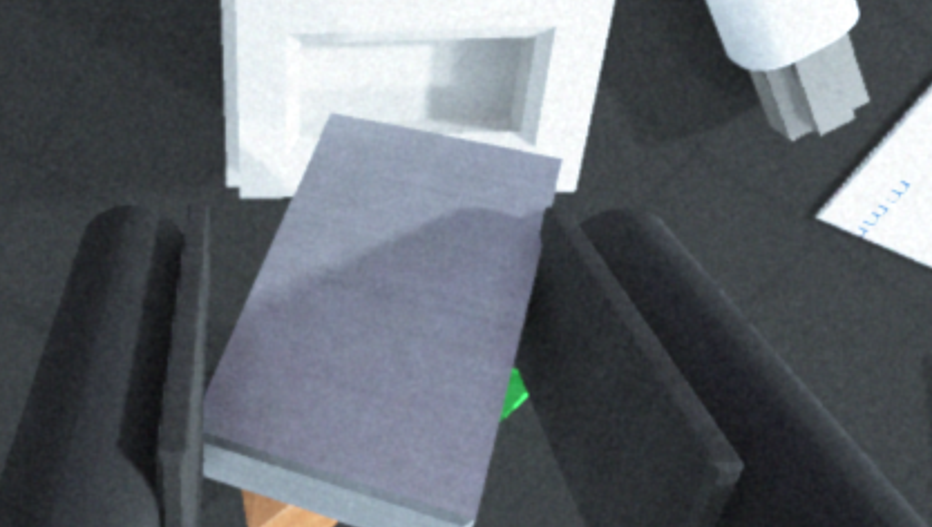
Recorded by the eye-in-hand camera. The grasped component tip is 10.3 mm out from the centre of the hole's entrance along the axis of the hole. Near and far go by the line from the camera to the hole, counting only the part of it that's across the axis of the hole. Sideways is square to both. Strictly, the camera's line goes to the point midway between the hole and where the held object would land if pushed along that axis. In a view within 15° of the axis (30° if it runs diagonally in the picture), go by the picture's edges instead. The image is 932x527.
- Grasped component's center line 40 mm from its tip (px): [339, 452]
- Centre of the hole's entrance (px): [415, 93]
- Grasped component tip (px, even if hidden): [438, 160]
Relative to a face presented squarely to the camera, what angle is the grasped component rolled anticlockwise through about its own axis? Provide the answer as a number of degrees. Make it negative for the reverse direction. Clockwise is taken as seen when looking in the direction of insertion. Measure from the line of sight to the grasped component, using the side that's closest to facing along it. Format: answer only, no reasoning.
6
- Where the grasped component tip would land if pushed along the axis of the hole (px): [424, 128]
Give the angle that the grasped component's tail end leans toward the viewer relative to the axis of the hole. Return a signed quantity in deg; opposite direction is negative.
-11
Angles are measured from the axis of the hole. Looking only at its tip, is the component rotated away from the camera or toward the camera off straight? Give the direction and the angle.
Toward the camera, 11°
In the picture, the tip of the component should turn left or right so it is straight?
left
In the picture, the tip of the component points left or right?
right
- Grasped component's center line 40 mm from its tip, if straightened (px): [530, 357]
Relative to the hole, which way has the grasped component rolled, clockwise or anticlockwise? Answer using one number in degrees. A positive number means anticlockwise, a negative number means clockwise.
-2
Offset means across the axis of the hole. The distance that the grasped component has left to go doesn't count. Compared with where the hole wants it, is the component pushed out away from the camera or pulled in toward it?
Pushed out
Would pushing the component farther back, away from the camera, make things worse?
Yes
